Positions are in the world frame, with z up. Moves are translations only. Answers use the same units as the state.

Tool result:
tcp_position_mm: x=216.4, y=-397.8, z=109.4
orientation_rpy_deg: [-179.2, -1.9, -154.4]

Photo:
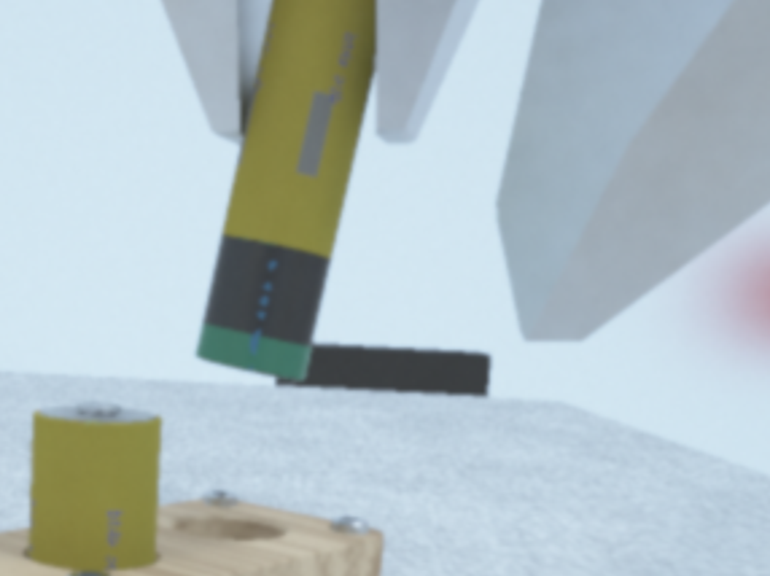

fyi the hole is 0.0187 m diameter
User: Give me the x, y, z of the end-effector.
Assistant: x=216.4, y=-397.8, z=109.4
